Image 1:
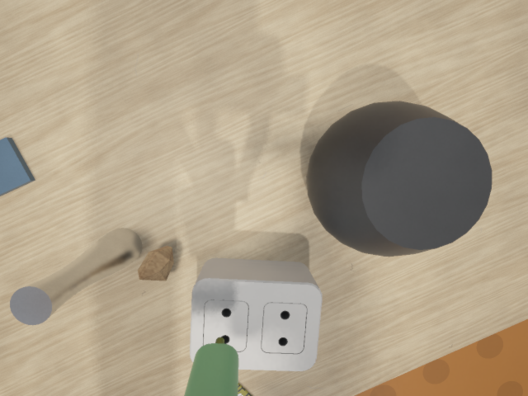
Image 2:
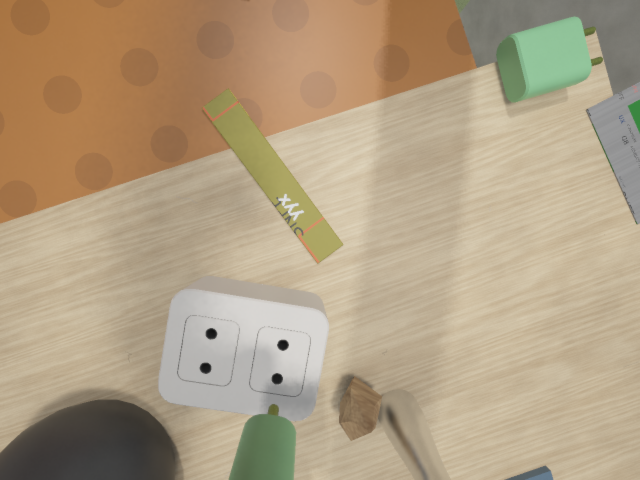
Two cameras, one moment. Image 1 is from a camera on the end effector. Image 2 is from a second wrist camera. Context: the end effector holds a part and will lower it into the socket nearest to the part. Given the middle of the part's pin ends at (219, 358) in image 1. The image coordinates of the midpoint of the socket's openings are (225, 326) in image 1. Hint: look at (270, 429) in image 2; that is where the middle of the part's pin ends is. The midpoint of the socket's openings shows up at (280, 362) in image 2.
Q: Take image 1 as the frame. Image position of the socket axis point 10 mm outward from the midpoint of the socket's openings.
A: (224, 336)
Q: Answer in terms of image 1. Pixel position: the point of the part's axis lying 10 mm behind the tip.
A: (216, 374)
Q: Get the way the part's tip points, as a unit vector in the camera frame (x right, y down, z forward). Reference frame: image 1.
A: [-0.05, -0.04, 1.00]
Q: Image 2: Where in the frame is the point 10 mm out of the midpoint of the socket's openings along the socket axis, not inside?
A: (278, 371)
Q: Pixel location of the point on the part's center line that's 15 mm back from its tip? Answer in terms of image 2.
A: (264, 460)
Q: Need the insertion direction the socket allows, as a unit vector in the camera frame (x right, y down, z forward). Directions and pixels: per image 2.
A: [-0.04, -0.04, 1.00]
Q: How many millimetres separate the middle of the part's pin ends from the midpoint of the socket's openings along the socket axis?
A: 38 mm
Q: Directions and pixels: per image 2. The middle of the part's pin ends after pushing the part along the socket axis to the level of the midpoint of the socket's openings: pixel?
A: (277, 378)
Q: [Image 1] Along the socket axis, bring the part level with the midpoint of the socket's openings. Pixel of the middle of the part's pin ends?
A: (226, 312)
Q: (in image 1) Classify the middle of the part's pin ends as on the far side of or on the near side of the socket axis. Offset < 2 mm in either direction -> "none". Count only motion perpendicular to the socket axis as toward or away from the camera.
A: Near side
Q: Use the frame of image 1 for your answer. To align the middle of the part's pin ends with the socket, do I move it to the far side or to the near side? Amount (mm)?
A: 9 mm to the far side
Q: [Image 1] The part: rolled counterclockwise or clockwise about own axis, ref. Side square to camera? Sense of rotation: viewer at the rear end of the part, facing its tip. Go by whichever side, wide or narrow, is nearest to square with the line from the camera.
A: Counterclockwise
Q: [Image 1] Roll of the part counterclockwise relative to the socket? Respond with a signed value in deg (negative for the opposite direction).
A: 0
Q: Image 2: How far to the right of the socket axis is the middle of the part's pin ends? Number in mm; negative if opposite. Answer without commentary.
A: 0
